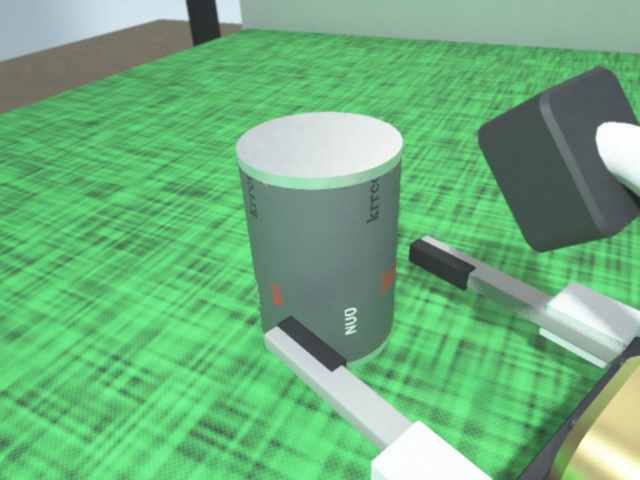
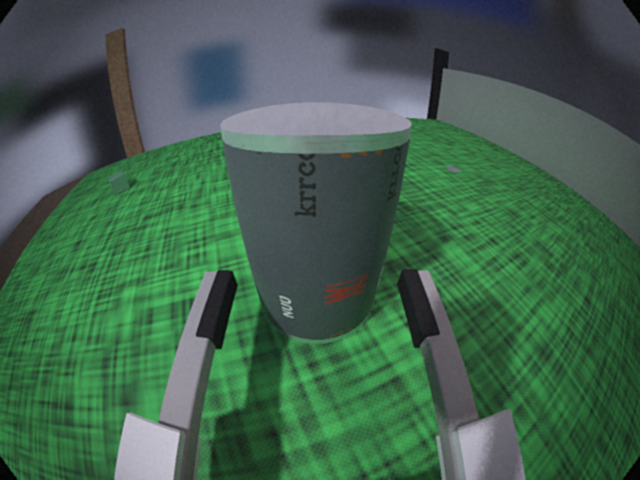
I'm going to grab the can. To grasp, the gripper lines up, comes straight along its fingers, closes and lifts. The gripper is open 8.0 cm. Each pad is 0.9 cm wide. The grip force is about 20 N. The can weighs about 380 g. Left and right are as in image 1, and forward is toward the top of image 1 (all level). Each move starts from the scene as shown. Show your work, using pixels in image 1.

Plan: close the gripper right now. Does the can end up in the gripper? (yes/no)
Open fingertips: (292, 323) and (408, 252)
Their height above the table: 4.0 cm
Way in: clear.
The fingers overlap it by 1.4 cm from their tips.
They meet a corner or a slope.
That's too steep for friction to hold.
Answer: no

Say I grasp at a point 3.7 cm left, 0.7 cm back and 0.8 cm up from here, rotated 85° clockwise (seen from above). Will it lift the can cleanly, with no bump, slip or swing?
Open fingertips: (227, 253) and (341, 323)
Their height above the table: 4.8 cm
Way in: clear.
The fingers overlap it by 0.5 cm from their tips.
They only catch its edge, so the first finger pushes it aside.
Answer: No
